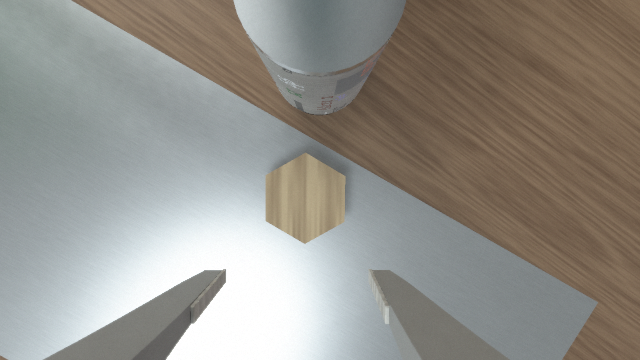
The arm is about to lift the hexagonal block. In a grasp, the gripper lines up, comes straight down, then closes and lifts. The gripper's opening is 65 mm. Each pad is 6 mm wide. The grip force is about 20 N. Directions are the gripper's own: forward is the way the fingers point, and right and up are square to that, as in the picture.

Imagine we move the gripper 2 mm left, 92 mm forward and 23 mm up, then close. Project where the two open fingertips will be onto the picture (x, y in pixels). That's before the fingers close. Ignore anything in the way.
(258, 201) and (347, 201)

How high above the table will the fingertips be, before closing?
7 mm

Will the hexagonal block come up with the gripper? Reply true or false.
true
